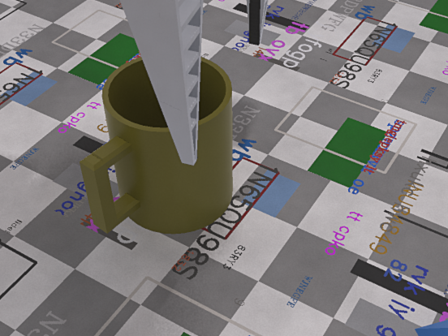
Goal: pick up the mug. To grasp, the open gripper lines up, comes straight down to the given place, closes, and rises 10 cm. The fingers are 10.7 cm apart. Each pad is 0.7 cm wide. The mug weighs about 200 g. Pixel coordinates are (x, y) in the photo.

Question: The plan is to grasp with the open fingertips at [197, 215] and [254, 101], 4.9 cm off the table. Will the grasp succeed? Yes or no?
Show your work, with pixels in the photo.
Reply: Way in: clear.
The fingers overlap it by 3.7 cm from their tips.
They meet a corner or a slope.
That's too steep for friction to hold.
Answer: No
